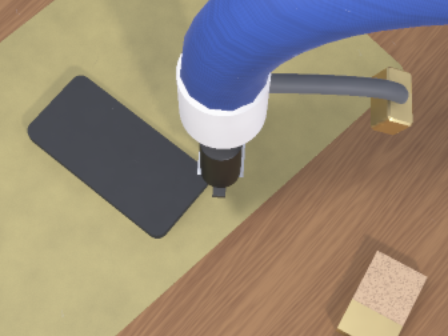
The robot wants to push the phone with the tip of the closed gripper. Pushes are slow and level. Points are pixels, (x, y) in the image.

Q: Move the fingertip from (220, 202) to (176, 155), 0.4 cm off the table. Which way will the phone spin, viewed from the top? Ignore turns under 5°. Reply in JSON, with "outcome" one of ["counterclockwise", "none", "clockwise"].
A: {"outcome": "counterclockwise"}
